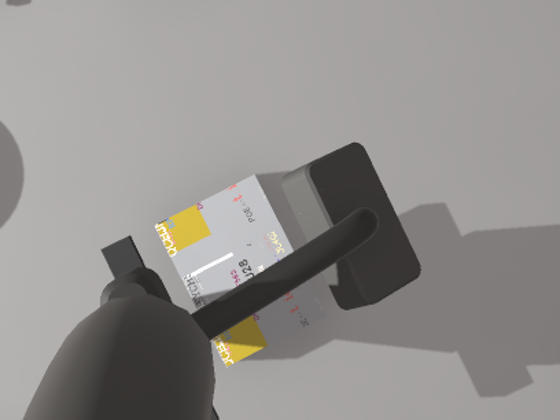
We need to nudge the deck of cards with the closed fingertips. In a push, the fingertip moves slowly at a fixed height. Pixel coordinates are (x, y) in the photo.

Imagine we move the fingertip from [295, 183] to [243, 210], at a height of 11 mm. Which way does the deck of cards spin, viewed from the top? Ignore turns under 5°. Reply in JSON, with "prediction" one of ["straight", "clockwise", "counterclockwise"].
{"prediction": "counterclockwise"}
